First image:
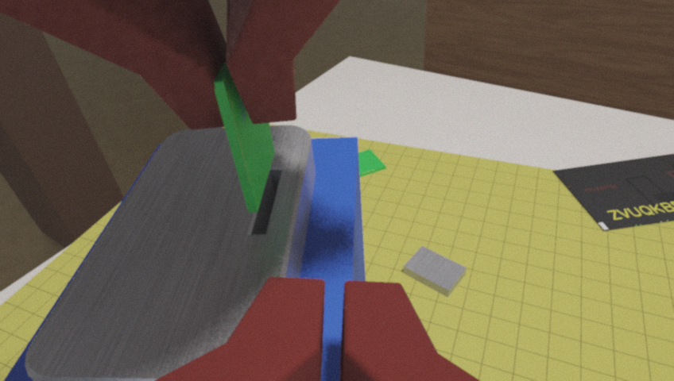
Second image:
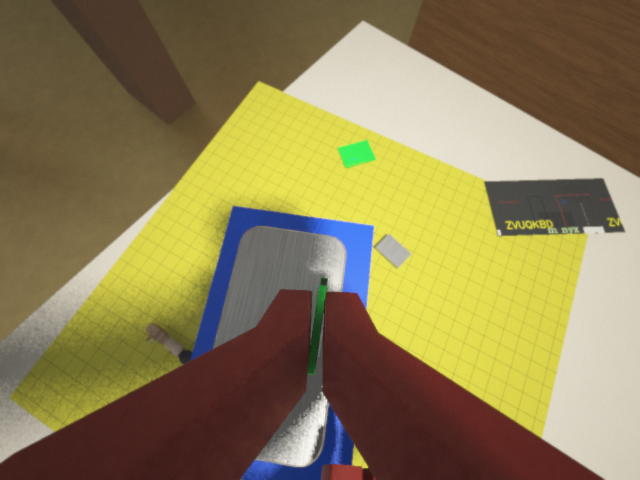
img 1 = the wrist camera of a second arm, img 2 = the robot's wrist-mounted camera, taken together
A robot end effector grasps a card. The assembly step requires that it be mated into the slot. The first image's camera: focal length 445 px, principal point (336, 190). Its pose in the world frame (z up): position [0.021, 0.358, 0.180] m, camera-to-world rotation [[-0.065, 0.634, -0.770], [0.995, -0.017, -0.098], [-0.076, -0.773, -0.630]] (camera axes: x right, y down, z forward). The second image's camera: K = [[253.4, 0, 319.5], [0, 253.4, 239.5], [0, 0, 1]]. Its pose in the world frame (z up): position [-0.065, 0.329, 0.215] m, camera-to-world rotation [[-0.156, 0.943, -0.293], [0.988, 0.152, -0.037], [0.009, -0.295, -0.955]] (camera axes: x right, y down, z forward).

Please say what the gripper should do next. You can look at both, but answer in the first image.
It's lined up and straight, so push it straight in.
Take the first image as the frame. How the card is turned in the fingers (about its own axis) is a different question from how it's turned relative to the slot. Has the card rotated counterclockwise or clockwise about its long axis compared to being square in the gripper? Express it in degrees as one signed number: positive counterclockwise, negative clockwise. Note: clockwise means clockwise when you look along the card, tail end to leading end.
-6
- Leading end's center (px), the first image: (262, 180)
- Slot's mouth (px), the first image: (267, 197)
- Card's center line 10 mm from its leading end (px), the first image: (254, 146)
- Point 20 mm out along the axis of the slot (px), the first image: (252, 130)
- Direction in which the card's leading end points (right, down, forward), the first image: [0.08, 0.77, 0.63]
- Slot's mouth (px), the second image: (318, 320)
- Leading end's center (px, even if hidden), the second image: (318, 321)
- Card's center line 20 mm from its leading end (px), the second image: (317, 322)
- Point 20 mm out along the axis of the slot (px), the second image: (318, 321)
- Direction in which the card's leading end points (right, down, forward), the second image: [0.00, 0.30, 0.95]
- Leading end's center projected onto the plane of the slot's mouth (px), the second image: (318, 321)
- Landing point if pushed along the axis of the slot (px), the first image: (267, 198)
